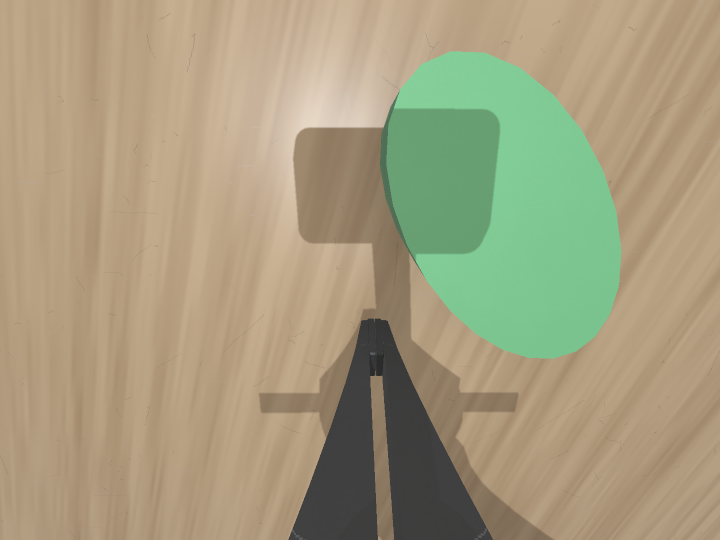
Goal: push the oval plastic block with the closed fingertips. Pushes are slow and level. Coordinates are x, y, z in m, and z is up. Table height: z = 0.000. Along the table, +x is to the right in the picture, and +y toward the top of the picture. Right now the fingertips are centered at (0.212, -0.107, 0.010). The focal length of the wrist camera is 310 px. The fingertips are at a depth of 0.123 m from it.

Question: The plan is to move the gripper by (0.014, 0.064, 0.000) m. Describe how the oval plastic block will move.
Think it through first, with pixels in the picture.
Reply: The push goes from (373, 329) to (418, 159).
In the picture, it goes mostly up.
The center of mass is at (493, 222).
The push's line passes left of the center of mass.
Pushing up, left of the center of mass, turns it clockwise.
Answer: It slides, and turns clockwise by about 25° (seen from above).
